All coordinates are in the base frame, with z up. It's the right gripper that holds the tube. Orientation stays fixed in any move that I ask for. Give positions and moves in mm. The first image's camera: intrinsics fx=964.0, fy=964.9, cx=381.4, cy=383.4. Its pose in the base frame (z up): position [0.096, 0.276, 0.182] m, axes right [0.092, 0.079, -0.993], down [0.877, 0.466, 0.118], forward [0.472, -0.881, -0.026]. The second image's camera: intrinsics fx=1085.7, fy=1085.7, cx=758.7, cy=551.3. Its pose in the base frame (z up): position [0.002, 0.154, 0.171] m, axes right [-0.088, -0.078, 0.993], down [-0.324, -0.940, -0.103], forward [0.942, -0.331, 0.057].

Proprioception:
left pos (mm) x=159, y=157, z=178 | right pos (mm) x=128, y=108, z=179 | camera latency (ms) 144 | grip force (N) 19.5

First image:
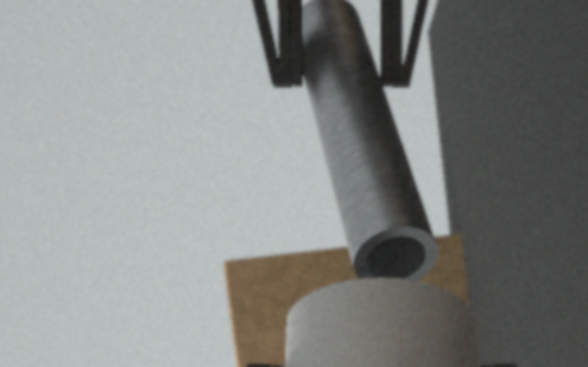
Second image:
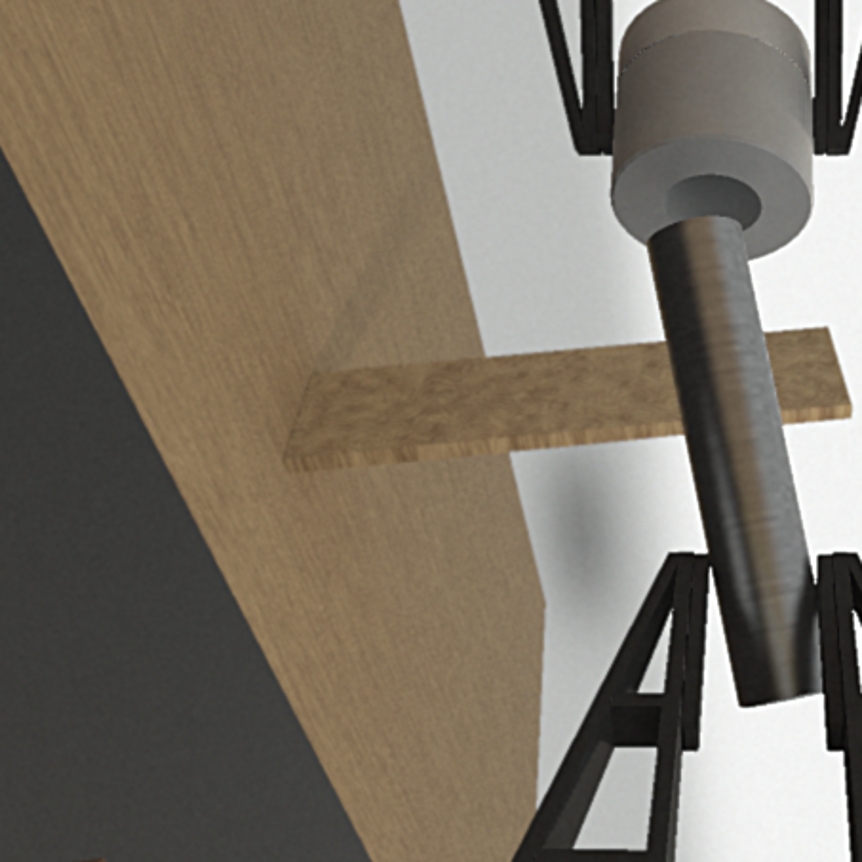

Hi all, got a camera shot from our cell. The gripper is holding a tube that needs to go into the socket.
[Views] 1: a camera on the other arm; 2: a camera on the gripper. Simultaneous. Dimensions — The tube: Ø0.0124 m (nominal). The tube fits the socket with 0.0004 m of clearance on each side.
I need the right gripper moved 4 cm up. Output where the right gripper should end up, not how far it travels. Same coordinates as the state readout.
x=128, y=108, z=219

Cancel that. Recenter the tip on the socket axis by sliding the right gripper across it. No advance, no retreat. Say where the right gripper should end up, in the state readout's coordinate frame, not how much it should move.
x=131, y=105, z=181

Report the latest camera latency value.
144 ms
